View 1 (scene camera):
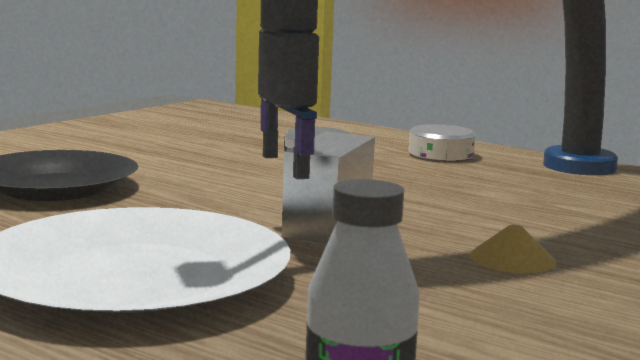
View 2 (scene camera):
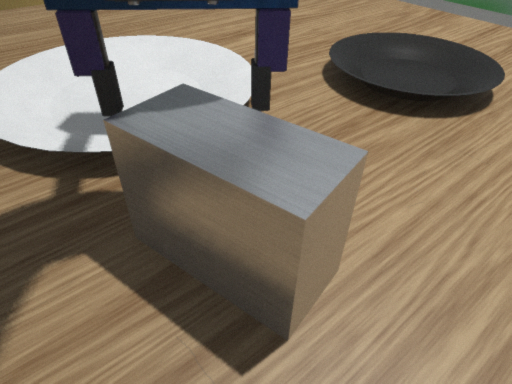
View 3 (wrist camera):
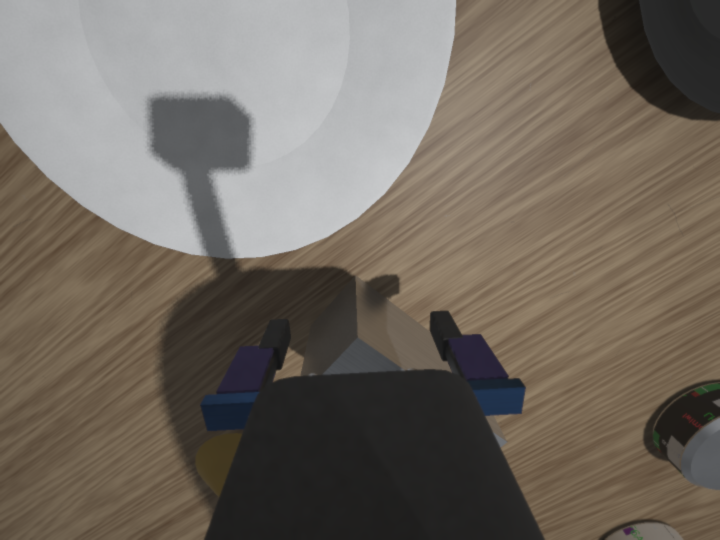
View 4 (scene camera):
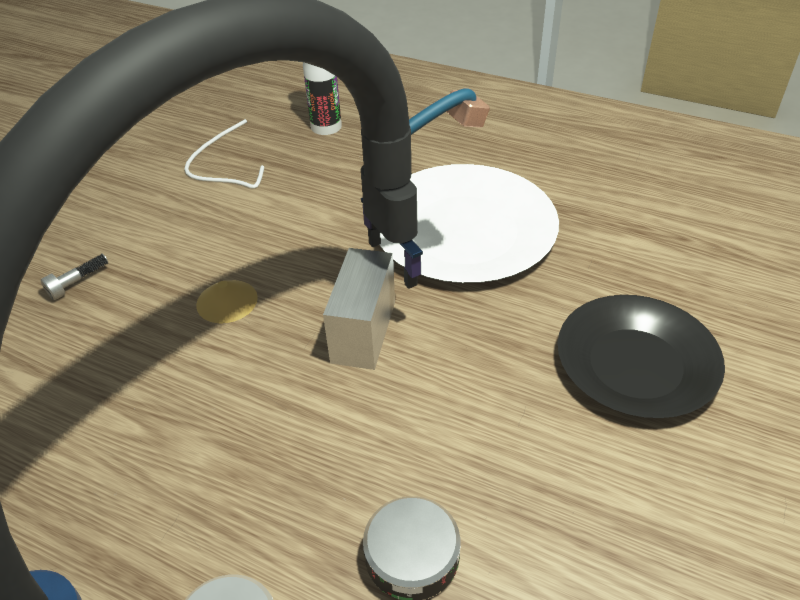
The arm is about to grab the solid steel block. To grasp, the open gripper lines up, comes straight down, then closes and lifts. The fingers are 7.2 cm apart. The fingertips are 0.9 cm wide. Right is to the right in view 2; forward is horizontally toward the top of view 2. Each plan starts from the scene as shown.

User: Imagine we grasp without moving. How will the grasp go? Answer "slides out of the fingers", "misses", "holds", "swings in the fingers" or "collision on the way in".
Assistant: slides out of the fingers

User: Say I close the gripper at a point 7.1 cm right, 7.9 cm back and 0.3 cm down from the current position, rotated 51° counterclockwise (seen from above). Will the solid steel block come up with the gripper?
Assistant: No.

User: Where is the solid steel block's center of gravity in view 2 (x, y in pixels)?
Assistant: (231, 202)

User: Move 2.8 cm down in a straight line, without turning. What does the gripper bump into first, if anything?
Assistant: Nothing
